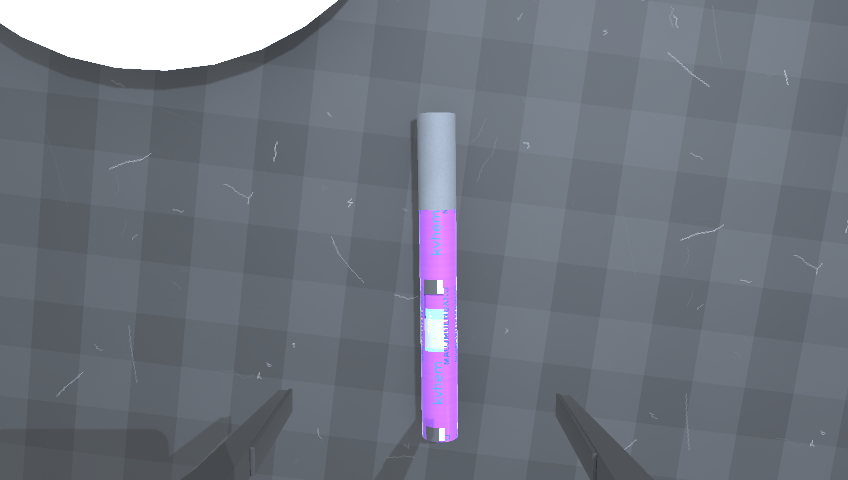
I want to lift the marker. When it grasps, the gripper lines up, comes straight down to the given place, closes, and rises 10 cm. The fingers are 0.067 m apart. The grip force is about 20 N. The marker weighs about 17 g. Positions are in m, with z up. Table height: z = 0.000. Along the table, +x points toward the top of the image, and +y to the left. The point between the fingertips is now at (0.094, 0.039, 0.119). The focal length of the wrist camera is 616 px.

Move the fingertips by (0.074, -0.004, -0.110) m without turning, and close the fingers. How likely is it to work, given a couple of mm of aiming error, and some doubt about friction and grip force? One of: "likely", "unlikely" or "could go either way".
could go either way

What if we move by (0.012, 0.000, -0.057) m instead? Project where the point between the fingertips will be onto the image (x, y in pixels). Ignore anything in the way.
(425, 310)

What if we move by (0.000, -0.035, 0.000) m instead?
(563, 402)

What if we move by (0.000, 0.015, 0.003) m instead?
(363, 406)
